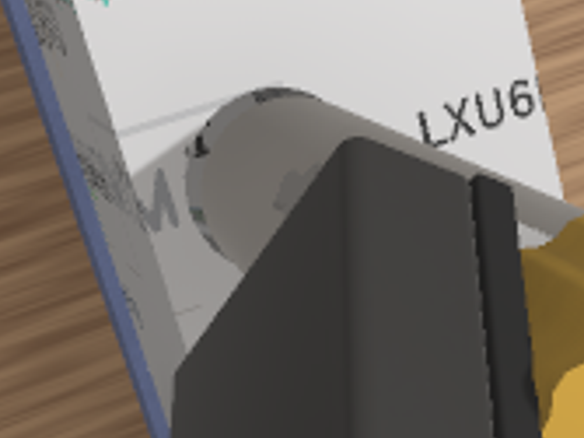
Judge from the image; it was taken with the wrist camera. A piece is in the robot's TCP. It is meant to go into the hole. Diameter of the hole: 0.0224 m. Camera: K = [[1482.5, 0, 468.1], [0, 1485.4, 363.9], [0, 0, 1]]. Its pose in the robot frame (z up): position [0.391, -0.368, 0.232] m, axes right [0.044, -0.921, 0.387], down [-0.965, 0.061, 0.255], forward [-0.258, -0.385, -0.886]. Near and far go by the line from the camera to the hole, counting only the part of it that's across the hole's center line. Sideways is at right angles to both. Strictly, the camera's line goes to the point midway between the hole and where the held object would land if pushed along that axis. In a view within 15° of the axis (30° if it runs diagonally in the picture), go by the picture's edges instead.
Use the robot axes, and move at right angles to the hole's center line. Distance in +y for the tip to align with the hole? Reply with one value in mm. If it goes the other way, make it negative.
-0.3
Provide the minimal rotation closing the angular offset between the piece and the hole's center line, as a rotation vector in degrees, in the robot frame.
[4, 0, 0]
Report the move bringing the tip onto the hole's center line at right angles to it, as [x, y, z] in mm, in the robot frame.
[-0.2, -0.3, 0.0]
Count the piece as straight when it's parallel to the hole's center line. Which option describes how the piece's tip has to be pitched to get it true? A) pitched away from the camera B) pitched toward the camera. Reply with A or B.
B
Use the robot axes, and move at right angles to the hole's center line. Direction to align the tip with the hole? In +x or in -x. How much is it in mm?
-x, 0.2 mm
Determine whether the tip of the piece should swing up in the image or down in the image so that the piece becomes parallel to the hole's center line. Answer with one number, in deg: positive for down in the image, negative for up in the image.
2
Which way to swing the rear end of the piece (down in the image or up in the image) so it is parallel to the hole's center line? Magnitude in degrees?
Up, 2°
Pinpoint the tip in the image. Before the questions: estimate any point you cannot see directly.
(293, 189)
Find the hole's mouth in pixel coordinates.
(277, 181)
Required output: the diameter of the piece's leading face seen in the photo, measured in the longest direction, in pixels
168 px
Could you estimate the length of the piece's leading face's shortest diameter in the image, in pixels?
163 px
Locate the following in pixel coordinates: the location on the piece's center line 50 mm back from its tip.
(420, 280)
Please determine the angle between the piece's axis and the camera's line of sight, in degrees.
15°
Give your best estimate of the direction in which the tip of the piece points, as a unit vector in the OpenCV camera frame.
[-0.32, -0.26, 0.91]
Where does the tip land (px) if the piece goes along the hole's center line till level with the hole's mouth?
(275, 180)
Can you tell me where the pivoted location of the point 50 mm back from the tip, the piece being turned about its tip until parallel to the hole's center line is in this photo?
(458, 278)
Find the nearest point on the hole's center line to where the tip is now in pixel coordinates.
(295, 191)
